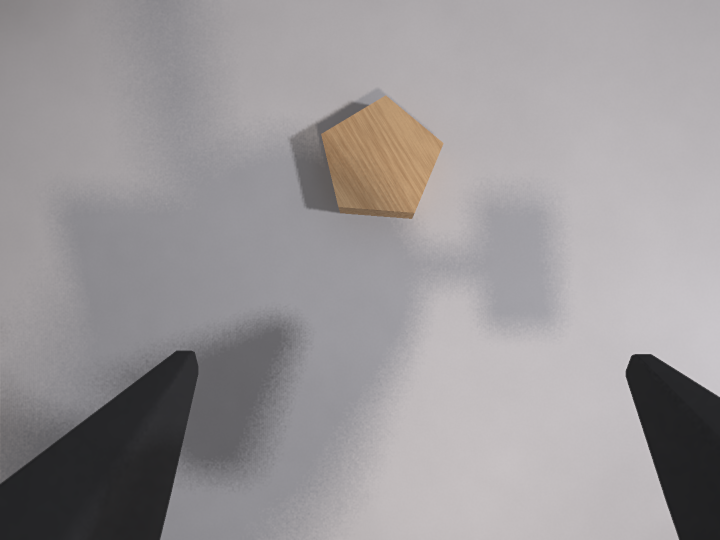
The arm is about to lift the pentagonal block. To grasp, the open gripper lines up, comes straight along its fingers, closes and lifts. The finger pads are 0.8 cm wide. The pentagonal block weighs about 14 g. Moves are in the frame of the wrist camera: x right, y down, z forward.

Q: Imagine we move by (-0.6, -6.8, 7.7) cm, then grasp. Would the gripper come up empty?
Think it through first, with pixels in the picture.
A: Open fingertips: (239, 150) and (516, 150)
Their height above the table: 2.5 cm
Way in: clear.
Between the pads: nothing. They close 1.1 cm short of it.
Answer: Yes
